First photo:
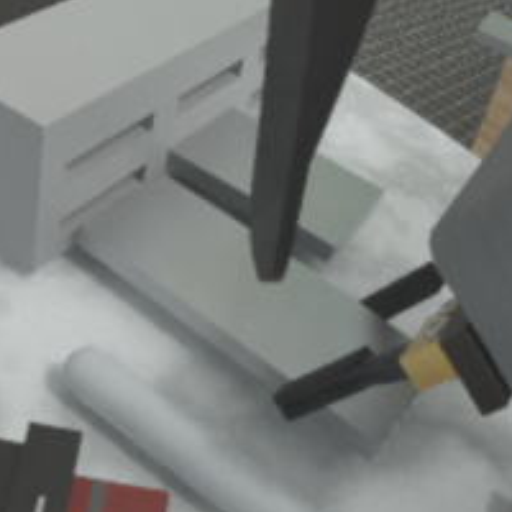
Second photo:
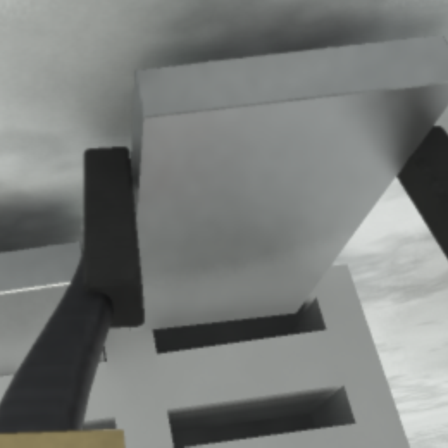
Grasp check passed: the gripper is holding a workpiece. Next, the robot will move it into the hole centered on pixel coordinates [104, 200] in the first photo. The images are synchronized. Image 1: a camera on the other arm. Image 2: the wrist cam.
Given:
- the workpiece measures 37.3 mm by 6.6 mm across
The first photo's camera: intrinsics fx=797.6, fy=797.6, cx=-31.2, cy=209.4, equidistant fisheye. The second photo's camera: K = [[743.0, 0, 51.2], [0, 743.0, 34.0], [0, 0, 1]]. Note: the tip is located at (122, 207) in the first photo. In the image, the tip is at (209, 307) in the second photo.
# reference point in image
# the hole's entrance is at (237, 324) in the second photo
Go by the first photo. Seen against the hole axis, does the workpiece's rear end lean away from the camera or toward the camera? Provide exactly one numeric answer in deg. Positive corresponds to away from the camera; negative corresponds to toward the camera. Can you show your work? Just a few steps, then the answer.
If it were straight, the workpiece would be seen about 65° from end-on
It's seen about 63° from end-on
Its rear end leans 65 - 63 = 2° toward the camera, so its tip points away from the camera
Final answer: -2
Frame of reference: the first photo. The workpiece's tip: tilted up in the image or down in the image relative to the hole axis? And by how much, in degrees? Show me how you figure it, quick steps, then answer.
Tip at (122, 207)
50 mm back along its center line: (260, 302)
If it were straight, that would be at (264, 298)
The difference has a component of 5.7 px down in the image
At about 3.79 px/mm, that's 5.7 / 3.79 = 1.5 mm
Its rear end leans asin(1.5 / 50) = 2° that way, so its tip points up in the image
Final answer: Up, 2°
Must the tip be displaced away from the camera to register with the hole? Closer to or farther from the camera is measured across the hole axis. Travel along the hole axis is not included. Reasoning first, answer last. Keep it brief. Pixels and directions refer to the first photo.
The first photo: tip at (122, 207), hole at (104, 200)
The second photo: tip at (209, 307), hole at (237, 324)
Let g be the gap along the axis, d the offset away from the first photo's camera, and s the offset downward in the first photo
s ≈ -1.2 mm
In the first photo it looks 5.6 mm out along the axis: 0.89 g + 0.45 d = 5.6
In the second photo it looks -6.8 mm across the axis (right is positive): -0.99 d + 0.17 s = -6.8
Solving: g = 2.9 mm, d = 6.7 mm
Final answer: No
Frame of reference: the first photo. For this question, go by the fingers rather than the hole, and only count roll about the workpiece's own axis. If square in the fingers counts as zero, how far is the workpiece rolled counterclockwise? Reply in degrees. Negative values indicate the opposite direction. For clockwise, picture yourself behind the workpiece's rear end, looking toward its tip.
4
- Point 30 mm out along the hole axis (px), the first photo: (187, 254)
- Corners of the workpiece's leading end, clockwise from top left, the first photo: (79, 225), (164, 174), (160, 191), (76, 243)
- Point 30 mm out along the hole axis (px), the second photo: (252, 286)
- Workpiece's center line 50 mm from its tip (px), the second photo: (239, 226)
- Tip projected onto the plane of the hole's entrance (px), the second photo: (208, 310)
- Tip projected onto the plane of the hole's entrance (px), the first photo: (114, 202)
